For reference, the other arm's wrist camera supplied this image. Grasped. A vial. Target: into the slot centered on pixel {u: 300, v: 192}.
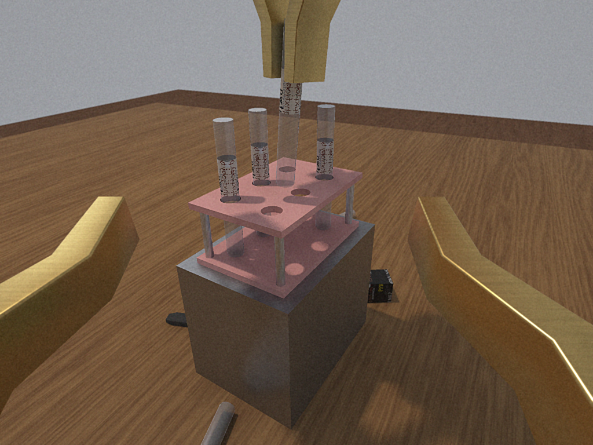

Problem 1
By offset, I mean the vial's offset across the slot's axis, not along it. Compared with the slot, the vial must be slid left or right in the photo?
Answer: Right

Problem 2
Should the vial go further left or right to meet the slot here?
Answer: right

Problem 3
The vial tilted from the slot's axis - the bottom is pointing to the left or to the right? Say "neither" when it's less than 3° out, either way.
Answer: Left

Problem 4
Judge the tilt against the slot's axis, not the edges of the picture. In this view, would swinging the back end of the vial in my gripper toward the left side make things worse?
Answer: No

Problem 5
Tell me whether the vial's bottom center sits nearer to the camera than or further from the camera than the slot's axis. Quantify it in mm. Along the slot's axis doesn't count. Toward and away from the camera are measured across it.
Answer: Nearer, 9.0 mm

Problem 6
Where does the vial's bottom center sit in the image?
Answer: (285, 183)

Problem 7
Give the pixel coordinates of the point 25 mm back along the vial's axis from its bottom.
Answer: (287, 140)

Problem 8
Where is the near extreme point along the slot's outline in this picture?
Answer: (300, 196)

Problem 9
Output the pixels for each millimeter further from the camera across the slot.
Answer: 0.7

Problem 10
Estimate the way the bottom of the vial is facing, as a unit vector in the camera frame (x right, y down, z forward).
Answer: [-0.07, 0.84, 0.54]

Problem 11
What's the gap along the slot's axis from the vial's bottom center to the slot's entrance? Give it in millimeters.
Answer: 9.1 mm

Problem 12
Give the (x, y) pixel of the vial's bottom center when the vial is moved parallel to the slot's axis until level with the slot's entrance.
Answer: (285, 198)

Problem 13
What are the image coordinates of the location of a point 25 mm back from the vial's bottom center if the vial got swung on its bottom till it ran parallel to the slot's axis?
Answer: (283, 138)
